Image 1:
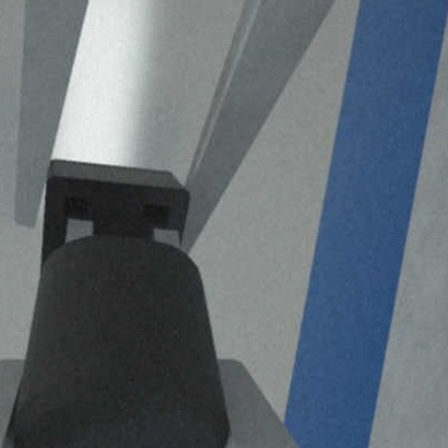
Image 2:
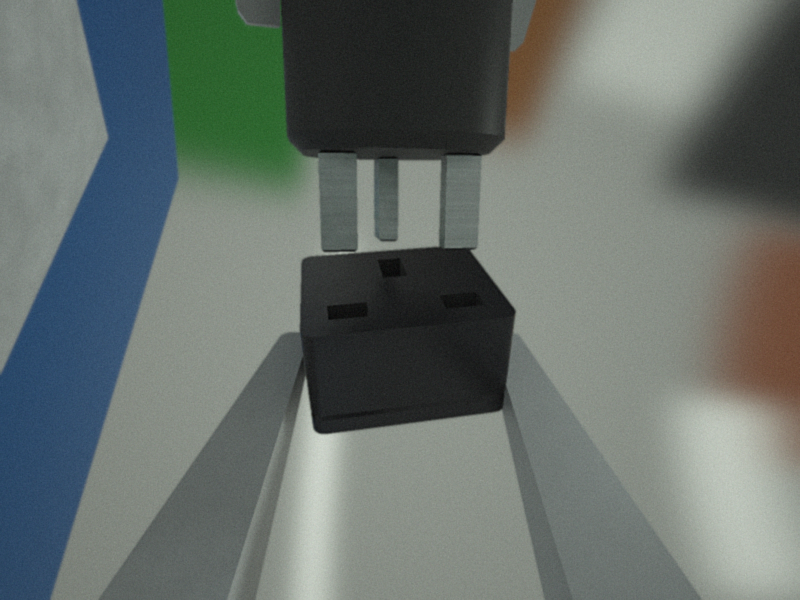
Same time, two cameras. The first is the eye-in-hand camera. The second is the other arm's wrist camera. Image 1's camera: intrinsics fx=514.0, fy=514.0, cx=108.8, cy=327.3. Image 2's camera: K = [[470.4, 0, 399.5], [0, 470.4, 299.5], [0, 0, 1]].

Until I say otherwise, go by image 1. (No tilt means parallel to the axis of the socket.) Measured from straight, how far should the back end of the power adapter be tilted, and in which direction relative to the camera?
13°, toward the camera
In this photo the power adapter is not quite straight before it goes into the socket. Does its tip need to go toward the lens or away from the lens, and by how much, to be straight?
Away from the lens, 13°
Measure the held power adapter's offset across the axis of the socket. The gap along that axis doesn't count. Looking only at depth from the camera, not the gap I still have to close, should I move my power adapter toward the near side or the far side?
Toward the near side.
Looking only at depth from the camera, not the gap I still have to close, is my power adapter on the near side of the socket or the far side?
It's on the far side.
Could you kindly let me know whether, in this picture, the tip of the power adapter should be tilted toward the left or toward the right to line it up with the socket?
The tip should be tilted toward the left.
